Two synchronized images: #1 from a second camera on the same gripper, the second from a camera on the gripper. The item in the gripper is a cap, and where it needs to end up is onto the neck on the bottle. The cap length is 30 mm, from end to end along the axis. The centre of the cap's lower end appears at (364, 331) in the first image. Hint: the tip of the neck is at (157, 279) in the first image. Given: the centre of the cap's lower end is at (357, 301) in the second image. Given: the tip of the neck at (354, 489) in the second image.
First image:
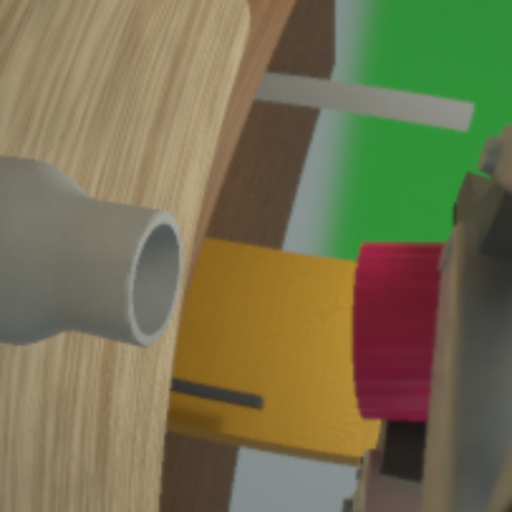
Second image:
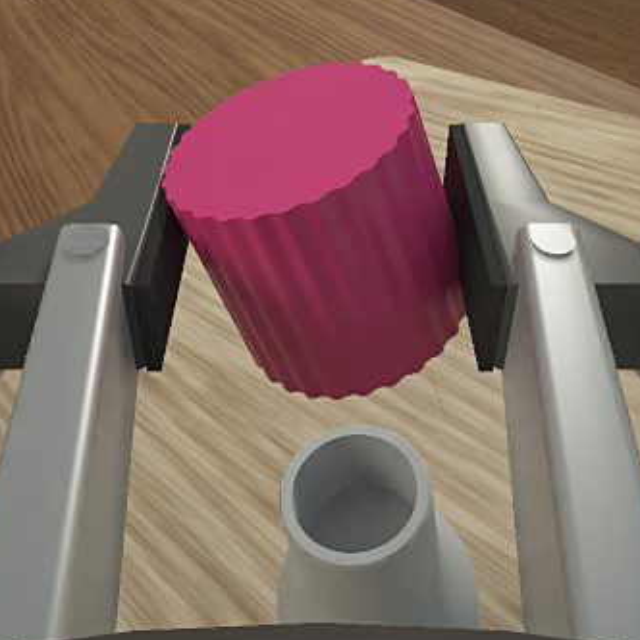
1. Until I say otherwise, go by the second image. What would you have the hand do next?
Tilt the cap's tail end 10° to the right, pivoting on its leading end. Move the cap 5.9 mm to the left and 1.9 mm toward the viewer. Then guide it straight on.
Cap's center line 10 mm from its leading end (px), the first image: (419, 331)
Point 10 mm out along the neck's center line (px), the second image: (345, 451)
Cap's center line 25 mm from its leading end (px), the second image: (298, 161)
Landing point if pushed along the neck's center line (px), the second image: (387, 472)
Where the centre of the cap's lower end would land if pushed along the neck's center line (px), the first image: (166, 296)
